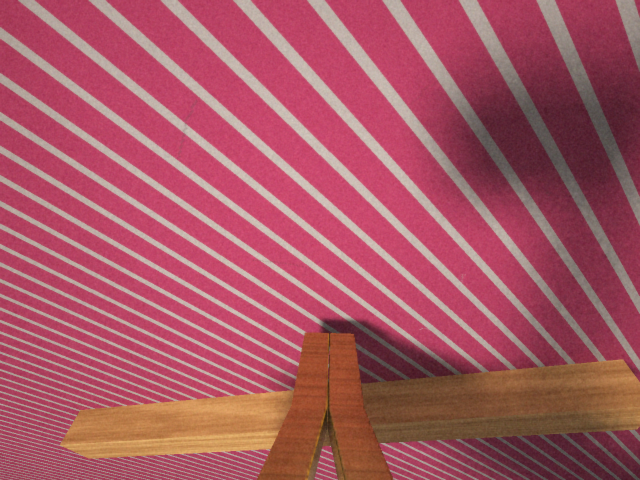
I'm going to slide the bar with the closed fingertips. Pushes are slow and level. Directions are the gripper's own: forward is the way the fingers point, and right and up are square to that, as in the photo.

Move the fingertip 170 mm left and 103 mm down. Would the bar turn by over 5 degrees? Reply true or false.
false

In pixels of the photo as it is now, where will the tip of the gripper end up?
(38, 434)

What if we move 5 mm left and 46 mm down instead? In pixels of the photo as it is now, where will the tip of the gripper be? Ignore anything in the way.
(315, 402)

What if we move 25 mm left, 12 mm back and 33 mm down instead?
(265, 417)

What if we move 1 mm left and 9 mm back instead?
(325, 370)

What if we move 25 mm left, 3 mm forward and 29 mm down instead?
(270, 375)

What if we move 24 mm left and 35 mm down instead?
(272, 389)

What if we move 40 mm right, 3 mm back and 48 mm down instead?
(418, 416)

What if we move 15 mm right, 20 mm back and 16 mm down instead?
(369, 426)
